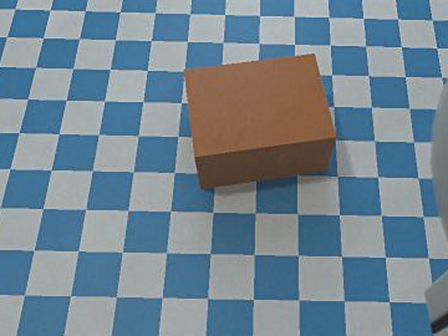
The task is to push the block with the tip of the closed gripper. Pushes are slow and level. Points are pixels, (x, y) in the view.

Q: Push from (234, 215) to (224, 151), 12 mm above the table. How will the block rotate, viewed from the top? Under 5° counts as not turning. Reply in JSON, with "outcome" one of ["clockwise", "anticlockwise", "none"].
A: {"outcome": "clockwise"}

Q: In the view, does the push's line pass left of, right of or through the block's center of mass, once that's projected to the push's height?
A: Left of it

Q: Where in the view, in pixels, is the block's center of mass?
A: (257, 121)

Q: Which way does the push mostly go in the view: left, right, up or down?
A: up
